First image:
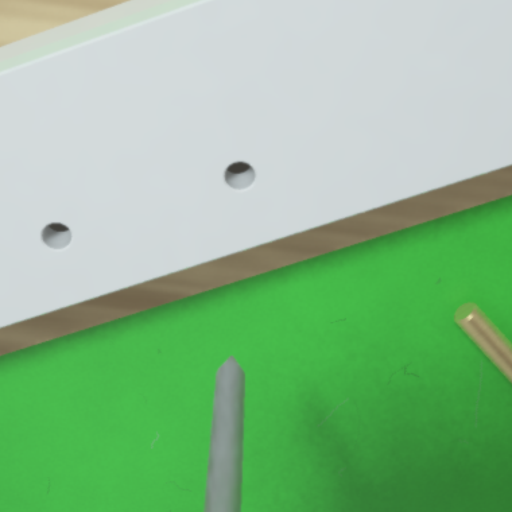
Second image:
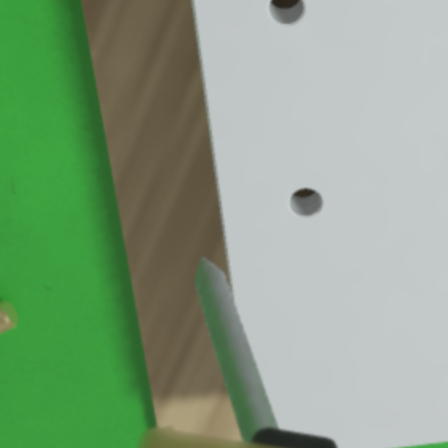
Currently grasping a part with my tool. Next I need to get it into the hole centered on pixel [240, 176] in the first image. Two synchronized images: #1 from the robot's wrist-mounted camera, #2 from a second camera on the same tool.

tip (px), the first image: (231, 357)
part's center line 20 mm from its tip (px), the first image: (227, 427)
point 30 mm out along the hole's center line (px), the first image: (253, 268)
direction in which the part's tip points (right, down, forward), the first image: [0.10, -0.22, 0.97]
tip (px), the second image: (202, 258)
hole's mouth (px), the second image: (305, 203)
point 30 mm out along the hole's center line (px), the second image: (317, 308)
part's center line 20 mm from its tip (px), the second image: (228, 336)
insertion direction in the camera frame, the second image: [-0.15, -0.48, 0.87]
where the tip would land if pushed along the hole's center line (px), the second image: (205, 167)
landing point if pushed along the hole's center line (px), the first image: (223, 265)
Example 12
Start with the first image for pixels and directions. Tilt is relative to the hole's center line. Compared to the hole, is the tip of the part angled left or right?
Right.
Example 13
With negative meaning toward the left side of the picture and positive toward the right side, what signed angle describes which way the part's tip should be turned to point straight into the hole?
-4°
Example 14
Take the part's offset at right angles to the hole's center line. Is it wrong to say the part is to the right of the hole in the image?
Yes
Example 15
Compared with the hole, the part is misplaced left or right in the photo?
Left
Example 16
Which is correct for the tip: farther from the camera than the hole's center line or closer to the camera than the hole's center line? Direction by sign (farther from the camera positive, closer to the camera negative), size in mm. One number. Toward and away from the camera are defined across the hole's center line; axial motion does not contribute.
16
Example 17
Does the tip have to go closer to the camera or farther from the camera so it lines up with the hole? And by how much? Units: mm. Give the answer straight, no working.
16 mm closer
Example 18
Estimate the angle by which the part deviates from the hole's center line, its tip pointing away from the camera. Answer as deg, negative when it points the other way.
9
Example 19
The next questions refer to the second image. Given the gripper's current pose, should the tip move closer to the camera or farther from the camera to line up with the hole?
farther
